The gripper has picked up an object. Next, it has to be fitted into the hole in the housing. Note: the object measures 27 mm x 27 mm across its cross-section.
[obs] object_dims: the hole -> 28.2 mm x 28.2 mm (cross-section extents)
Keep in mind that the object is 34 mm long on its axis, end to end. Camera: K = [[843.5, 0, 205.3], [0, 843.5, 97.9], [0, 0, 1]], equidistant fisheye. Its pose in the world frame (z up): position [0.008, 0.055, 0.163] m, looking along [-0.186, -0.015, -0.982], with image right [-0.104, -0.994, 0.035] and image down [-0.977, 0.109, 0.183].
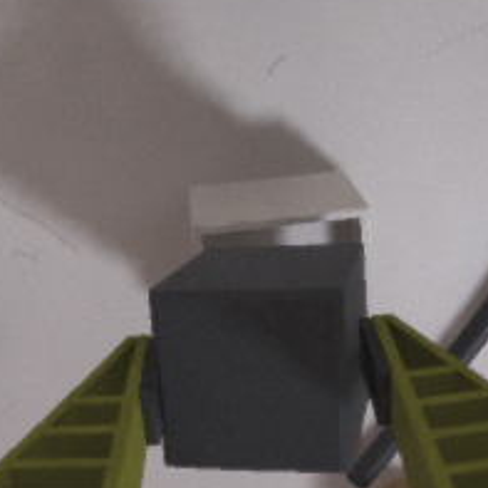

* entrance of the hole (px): (287, 299)
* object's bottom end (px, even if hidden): (290, 319)
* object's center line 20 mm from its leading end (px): (267, 355)
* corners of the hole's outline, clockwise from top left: (201, 234), (360, 216), (365, 356), (216, 375)
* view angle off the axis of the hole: 25°
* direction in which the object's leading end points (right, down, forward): [0.27, -0.02, 0.96]
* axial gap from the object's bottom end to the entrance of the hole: 6.8 mm
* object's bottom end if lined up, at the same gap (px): (292, 314)
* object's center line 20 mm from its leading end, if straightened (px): (307, 375)
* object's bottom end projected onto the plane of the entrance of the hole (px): (285, 303)

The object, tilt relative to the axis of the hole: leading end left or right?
right

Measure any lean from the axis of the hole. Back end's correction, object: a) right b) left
a

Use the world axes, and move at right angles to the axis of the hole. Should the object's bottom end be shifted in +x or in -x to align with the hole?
+x

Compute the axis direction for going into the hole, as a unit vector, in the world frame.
[0.00, 0.00, -1.00]

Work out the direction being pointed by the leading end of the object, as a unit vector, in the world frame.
[-0.18, -0.28, -0.94]

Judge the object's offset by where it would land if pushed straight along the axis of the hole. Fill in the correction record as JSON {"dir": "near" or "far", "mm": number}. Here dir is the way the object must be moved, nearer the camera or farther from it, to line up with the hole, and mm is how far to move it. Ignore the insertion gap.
{"dir": "near", "mm": 0.8}

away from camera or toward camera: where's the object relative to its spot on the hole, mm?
away from camera, 0.8 mm

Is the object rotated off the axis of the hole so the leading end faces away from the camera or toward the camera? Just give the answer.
away

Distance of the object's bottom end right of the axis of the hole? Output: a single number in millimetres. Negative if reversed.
-0.5

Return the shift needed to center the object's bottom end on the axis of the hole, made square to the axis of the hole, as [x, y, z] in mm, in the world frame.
[0.9, -0.3, 0.0]
